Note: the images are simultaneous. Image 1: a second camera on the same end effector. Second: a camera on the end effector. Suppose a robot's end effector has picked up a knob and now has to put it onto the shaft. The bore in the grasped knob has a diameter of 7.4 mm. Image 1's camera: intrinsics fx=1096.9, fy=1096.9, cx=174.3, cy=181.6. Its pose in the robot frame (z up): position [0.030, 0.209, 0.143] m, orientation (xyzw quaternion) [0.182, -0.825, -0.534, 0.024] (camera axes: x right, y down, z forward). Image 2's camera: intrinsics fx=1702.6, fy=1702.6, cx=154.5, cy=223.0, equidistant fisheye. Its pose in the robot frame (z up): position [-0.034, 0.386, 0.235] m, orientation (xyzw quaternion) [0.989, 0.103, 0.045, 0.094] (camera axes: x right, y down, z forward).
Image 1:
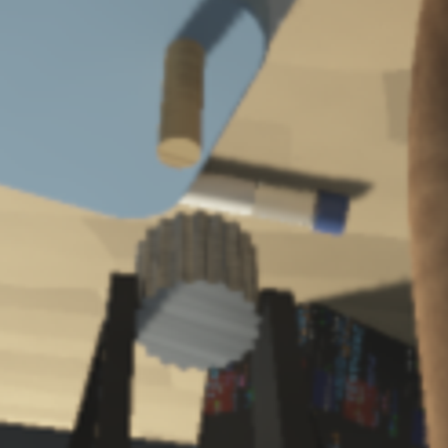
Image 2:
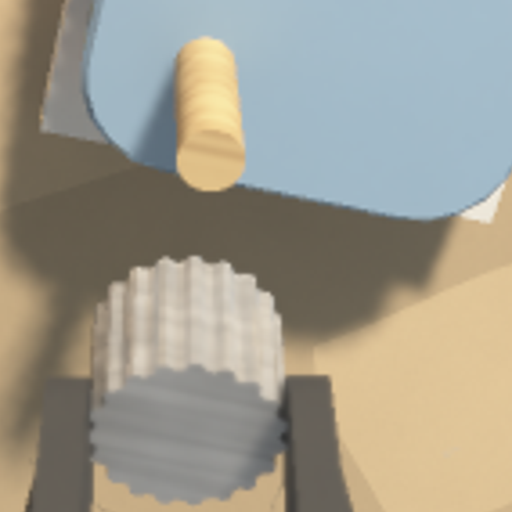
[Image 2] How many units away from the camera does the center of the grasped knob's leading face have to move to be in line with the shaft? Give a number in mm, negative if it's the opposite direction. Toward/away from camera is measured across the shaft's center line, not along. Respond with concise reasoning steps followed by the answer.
Image 2: leading end at (186, 329), shaft at (211, 160)
Image 1: leading end at (196, 256), shaft at (179, 153)
Let g be the gap along the axis, d the offset away from image 2's camera, and s the offset to the right in image 2
s ≈ -3.2 mm
In image 2 it looks 15.3 mm out along the axis: 0.45 g + 0.89 d + 0.02 s = 15.3
In image 1 it looks 14.6 mm out along the axis: 0.72 g - 0.69 d - 0.03 s = 14.6
Solving: g = 24.7 mm, d = 4.8 mm
=> -4.8
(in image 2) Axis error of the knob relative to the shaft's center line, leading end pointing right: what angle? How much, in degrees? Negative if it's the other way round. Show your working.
Leading end at (186, 329)
10 mm back along its center line: (187, 405)
If it were straight, that would be at (188, 390)
The difference has a component of 2.5 px left
At about 11.45 px/mm, that's 2.5 / 11.45 = 0.2 mm
Its rear end leans asin(0.2 / 10) = 1° that way, so its leading end points right
=> 1
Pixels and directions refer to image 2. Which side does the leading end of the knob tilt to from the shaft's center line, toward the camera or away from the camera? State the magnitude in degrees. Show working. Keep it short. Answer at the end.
Leading end at (186, 329)
10 mm back along its center line: (187, 405)
If it were straight, that would be at (188, 390)
The difference has a component of 15.4 px away from the camera
At about 9.41 px/mm, that's 15.4 / 9.41 = 1.6 mm
Its rear end leans asin(1.6 / 10) = 9° that way, so its leading end points toward the camera
=> toward, 9 degrees
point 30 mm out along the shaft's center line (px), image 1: (169, 303)
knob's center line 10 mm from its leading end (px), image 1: (196, 306)
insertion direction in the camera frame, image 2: [0.00, -0.48, 0.88]
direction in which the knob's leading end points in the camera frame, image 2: [0.01, -0.62, 0.79]
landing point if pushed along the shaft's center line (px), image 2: (182, 202)
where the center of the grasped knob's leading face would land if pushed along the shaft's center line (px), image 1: (201, 134)
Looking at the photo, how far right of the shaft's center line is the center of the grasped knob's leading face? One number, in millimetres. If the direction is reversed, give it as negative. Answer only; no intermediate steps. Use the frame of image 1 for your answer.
3.5
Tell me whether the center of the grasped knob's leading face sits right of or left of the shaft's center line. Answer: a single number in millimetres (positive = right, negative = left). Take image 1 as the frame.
3.5
